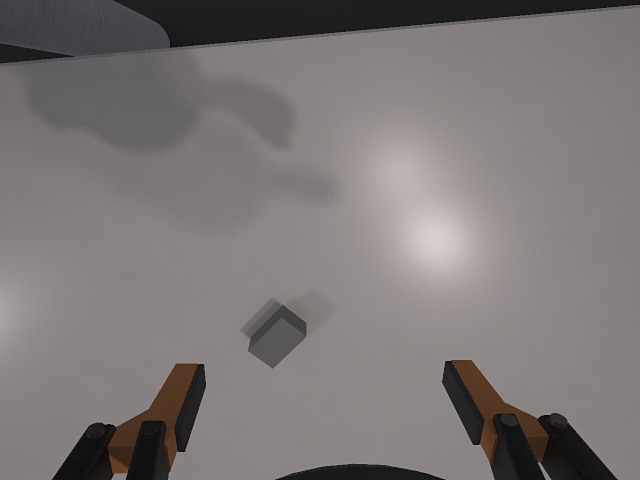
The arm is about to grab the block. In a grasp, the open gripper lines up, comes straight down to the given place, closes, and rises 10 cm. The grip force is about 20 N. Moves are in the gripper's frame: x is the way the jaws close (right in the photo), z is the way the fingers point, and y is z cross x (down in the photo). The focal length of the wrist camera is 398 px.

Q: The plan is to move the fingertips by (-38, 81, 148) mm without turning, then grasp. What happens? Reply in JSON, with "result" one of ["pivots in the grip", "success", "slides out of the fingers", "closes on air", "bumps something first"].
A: {"result": "success"}

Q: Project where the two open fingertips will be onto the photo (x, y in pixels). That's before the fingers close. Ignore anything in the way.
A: (206, 336) and (319, 335)

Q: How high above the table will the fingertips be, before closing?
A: 14 mm
